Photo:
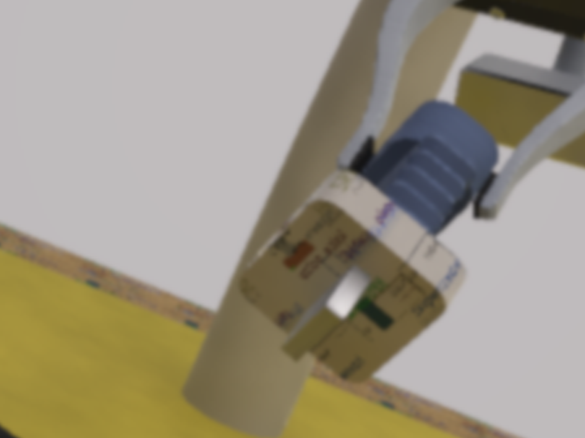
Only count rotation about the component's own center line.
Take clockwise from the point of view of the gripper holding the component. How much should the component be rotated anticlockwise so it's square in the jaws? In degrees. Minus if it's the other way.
-31
